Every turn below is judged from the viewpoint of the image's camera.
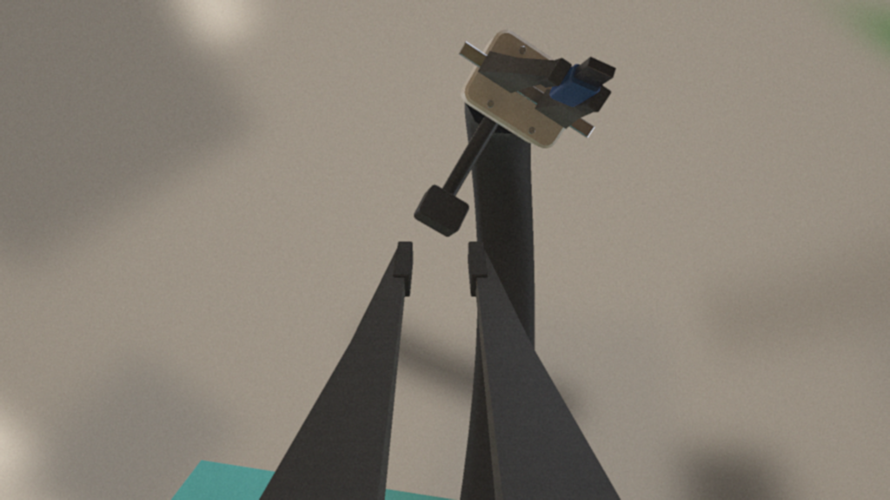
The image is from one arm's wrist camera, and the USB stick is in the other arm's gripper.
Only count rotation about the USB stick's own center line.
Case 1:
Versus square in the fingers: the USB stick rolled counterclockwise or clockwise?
Counterclockwise
